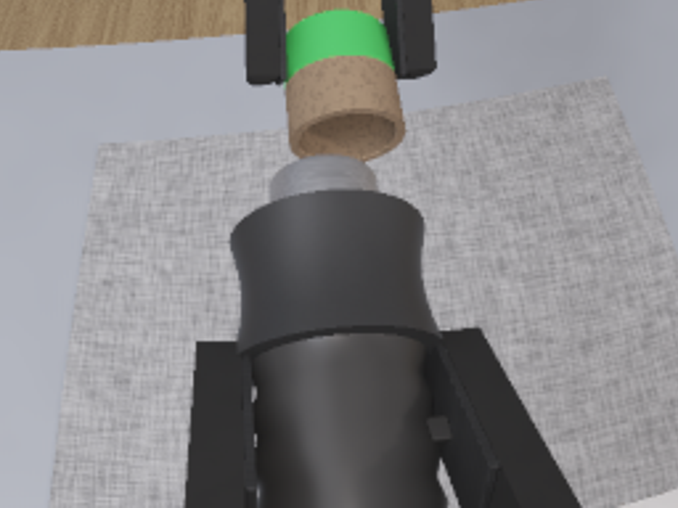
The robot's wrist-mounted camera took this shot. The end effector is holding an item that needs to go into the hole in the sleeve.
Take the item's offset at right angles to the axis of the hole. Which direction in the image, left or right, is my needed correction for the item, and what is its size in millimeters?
Right, 5 mm
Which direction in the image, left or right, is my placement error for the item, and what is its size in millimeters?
Left, 5 mm
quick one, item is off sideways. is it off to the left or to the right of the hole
to the left
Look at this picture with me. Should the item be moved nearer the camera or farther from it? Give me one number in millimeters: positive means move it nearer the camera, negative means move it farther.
-12 mm
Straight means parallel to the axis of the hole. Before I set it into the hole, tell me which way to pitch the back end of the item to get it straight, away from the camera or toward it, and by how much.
Away from the camera by 7°
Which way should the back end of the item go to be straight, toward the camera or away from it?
Away from the camera, by 7°.
